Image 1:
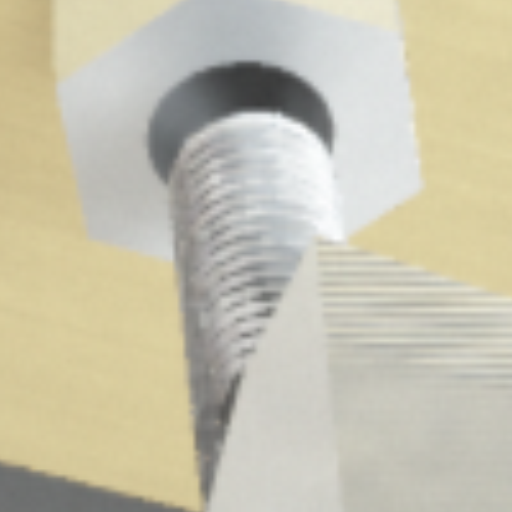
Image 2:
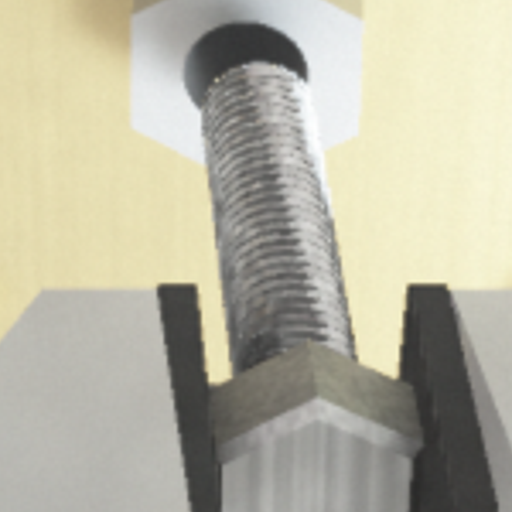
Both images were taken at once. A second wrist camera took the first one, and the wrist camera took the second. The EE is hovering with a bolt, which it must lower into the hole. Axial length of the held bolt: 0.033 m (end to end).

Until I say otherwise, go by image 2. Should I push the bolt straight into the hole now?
No. Swing the bolt's rear end 7° to the left, pivoting on its leading end. Shift the bolt 0.7 mm to the left. Then slide it straight in.
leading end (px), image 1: (251, 181)
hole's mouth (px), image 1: (240, 137)
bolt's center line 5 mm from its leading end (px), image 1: (261, 257)
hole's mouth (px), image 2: (245, 75)
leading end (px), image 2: (256, 109)
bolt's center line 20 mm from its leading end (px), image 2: (288, 328)
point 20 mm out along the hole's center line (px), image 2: (227, 295)
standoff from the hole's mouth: 3.4 mm
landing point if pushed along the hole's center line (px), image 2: (258, 75)
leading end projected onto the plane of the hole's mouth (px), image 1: (246, 122)

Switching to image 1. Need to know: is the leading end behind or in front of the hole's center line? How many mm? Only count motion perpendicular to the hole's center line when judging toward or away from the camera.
0.7 mm in front
